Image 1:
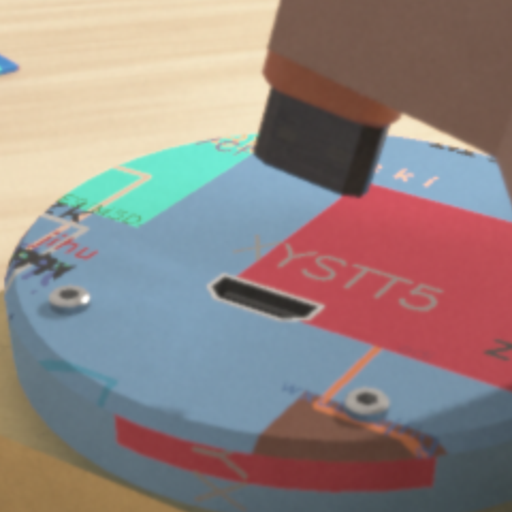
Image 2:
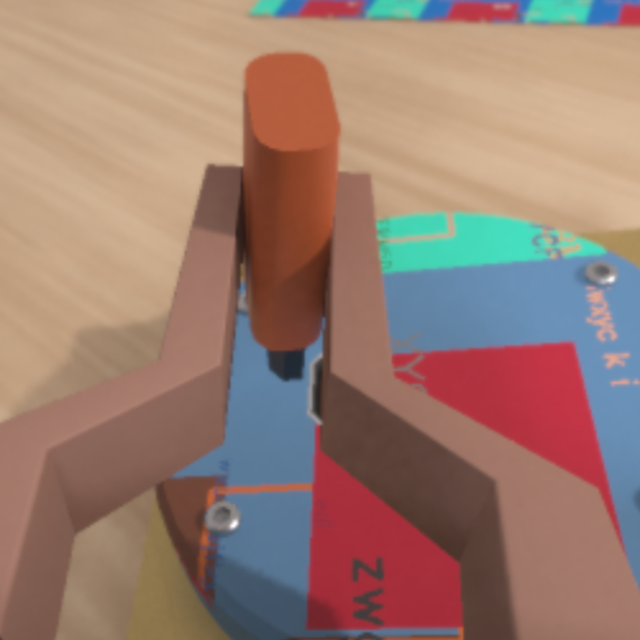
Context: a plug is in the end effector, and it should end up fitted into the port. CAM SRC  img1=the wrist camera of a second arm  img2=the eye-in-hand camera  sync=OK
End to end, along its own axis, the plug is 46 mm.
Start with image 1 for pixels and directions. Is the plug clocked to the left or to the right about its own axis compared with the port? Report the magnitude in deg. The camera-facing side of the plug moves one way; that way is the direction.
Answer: Right, 11°
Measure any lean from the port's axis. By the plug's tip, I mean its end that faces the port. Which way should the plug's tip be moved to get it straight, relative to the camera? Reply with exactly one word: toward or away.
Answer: away
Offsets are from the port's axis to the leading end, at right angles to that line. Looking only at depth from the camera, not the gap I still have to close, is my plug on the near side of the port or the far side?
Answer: It's on the near side.
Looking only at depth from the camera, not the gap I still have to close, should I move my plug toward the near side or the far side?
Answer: Toward the far side.
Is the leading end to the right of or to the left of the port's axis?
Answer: Right
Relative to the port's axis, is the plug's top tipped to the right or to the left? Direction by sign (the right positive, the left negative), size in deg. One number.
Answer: 15
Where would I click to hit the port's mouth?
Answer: (260, 299)
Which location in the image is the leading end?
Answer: (307, 176)
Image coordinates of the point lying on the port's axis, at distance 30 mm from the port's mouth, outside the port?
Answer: (261, 71)
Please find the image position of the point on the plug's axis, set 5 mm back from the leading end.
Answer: (319, 134)
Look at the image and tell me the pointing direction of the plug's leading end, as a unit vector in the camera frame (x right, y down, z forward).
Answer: [-0.28, 0.79, 0.55]
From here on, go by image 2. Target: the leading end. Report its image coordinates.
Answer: (280, 338)
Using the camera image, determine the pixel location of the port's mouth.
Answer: (328, 386)
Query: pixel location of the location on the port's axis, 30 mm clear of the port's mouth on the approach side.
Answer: (297, 248)
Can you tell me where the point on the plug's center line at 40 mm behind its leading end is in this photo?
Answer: (289, 140)
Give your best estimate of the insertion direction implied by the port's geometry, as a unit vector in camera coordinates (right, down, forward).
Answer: [0.20, 0.80, 0.57]
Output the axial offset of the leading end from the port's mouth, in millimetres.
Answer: 21 mm
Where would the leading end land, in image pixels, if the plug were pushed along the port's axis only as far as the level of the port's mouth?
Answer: (304, 431)
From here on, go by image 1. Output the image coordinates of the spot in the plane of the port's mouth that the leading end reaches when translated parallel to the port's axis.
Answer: (302, 330)
